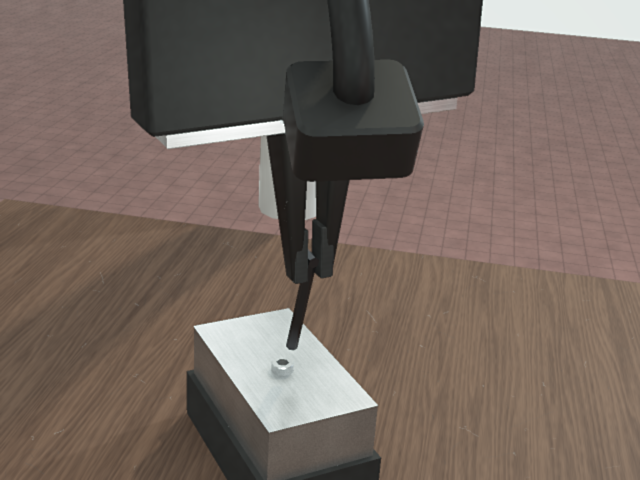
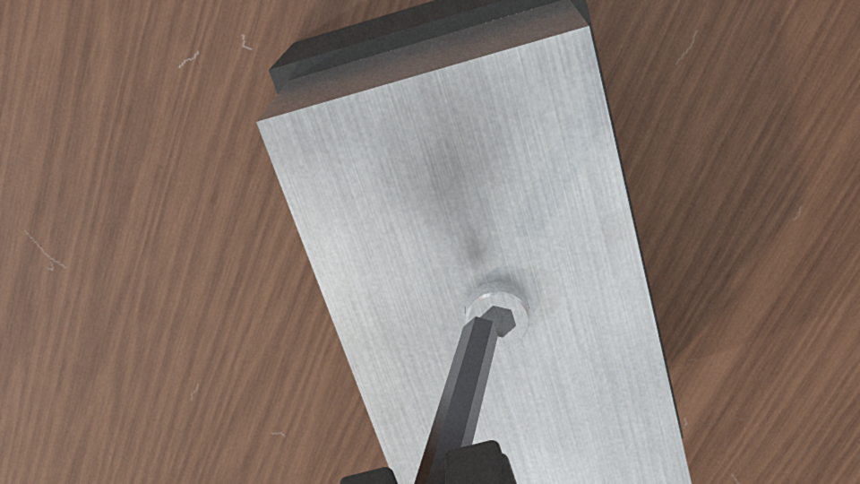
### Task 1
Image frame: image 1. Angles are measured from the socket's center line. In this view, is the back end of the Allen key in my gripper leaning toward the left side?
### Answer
No
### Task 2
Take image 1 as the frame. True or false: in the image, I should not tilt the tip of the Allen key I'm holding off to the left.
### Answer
True
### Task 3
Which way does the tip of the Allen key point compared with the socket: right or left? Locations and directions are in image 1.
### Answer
Left
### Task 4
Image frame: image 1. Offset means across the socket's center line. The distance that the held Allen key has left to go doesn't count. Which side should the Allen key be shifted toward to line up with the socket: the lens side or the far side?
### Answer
the far side
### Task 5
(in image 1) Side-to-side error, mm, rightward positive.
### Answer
3.8 mm
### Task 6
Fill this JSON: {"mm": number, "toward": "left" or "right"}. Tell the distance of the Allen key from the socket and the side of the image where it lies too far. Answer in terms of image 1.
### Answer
{"mm": 3.8, "toward": "right"}
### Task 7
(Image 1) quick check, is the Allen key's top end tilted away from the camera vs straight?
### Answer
yes
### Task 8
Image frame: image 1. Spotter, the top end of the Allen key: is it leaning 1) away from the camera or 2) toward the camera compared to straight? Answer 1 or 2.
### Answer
1
